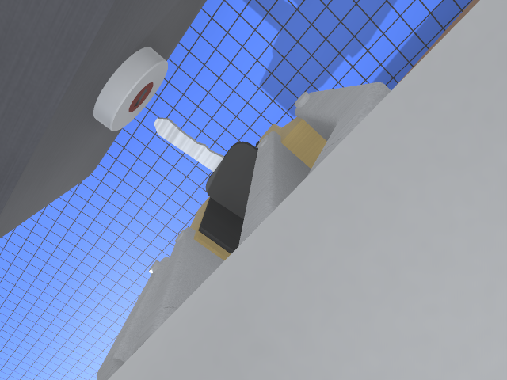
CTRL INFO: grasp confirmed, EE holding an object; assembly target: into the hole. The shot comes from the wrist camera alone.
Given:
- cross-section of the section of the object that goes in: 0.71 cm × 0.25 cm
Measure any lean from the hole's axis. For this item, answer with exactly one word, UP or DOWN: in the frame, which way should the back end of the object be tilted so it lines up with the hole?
DOWN

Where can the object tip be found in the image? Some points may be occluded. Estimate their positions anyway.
(156, 120)

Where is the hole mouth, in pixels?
(141, 97)

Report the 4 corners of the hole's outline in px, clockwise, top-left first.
(145, 89), (148, 87), (137, 105), (133, 107)

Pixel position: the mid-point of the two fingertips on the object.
(253, 185)

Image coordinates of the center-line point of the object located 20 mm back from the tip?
(203, 153)

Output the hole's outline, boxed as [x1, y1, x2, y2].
[133, 87, 148, 107]

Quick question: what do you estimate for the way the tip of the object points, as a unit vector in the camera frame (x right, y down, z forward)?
[-0.80, -0.55, -0.22]

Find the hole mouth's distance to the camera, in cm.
11.4 cm

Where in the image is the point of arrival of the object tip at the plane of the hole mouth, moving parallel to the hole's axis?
(136, 104)
